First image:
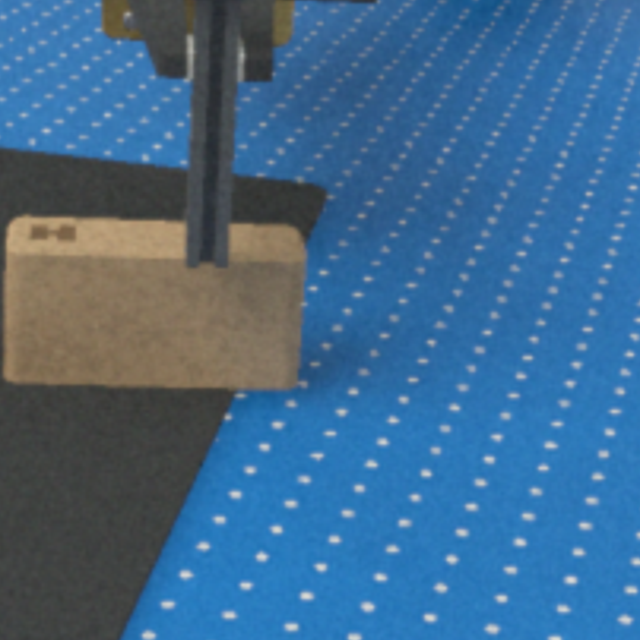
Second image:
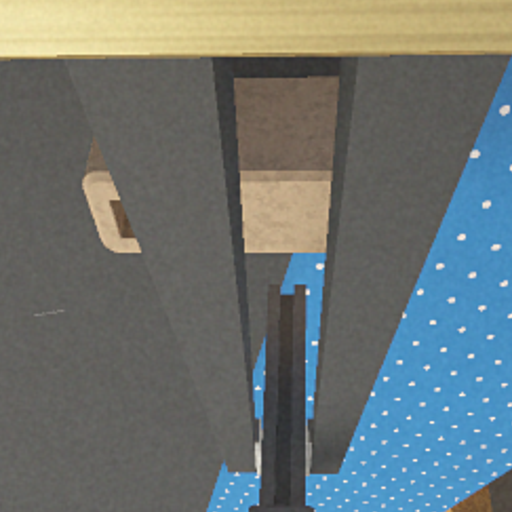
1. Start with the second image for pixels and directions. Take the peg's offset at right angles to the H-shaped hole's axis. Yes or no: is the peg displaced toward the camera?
No
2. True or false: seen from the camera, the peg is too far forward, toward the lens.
False
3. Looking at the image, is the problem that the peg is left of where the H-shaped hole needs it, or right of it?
It's right of it.
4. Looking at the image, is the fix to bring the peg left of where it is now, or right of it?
The fix is to bring it left.
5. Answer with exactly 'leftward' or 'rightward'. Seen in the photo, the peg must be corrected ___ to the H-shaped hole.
leftward
